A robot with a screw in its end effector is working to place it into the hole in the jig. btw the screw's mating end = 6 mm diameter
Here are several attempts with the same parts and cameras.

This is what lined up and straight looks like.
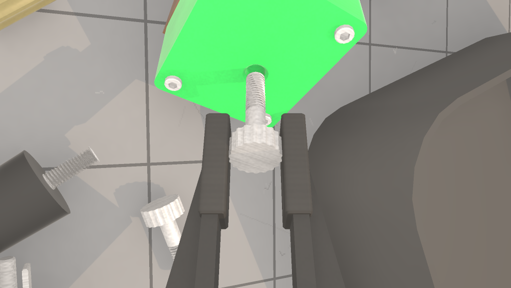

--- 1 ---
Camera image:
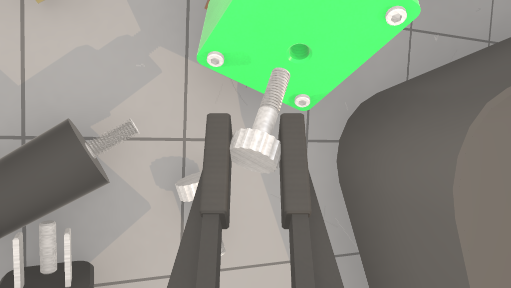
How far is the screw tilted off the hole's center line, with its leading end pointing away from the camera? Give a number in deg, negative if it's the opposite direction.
-7
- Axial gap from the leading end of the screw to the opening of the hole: 7.3 mm
